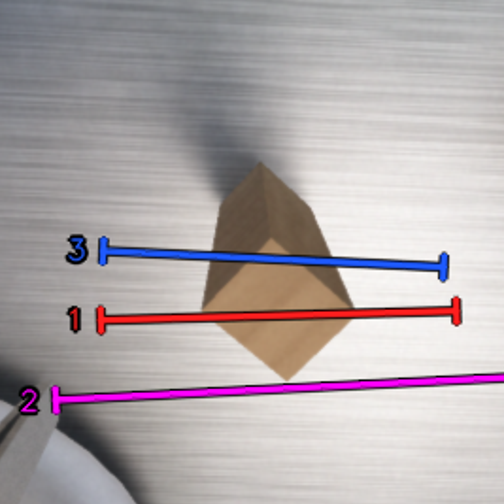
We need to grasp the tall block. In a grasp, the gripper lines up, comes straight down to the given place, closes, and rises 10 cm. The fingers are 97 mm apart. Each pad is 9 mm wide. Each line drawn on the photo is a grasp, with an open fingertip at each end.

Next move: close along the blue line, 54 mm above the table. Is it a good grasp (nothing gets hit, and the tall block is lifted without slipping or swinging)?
Yes
